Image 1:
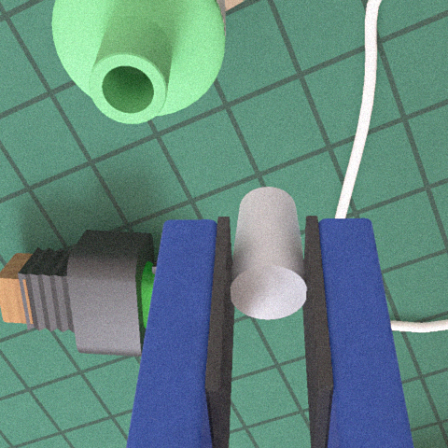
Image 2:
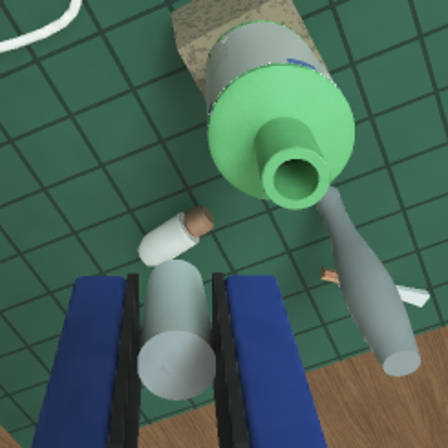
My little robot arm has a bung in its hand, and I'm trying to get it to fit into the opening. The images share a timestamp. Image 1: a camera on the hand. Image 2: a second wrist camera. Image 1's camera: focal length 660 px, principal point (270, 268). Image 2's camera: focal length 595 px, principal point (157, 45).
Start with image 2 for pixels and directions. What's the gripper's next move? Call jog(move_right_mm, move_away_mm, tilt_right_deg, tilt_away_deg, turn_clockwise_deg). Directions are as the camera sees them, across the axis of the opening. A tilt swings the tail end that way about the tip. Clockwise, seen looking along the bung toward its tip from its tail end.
jog(30.7, 6.2, -3, 2, 0)
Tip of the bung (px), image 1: (267, 209)
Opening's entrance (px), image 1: (128, 90)
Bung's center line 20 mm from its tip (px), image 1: (268, 284)
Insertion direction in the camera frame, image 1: [-0.06, -0.66, 0.75]
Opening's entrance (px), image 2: (296, 179)
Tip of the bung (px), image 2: (175, 283)
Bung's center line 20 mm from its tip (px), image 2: (176, 356)
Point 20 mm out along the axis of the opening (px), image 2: (309, 218)
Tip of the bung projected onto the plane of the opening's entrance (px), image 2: (181, 172)
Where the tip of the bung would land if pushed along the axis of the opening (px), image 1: (257, 93)
